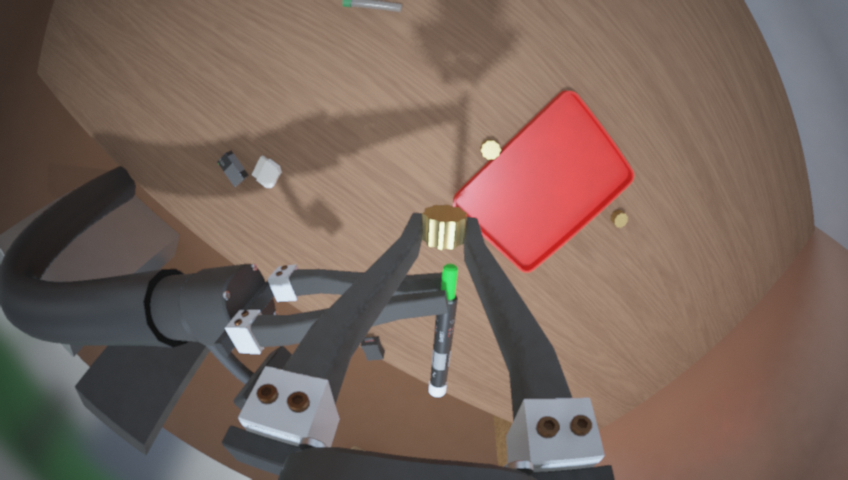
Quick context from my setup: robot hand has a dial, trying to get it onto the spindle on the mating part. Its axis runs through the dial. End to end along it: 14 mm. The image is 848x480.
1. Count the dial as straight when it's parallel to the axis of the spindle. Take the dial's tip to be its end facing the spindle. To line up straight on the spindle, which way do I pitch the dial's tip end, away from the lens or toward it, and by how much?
Toward the lens, 3.3°
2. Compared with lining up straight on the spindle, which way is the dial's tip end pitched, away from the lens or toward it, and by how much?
Away from the lens, 3.3°
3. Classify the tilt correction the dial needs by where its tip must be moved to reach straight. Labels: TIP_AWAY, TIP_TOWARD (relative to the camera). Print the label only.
TIP_TOWARD
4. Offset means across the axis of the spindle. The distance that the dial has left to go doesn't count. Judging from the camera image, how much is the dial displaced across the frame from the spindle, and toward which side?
4.8 mm toward the left
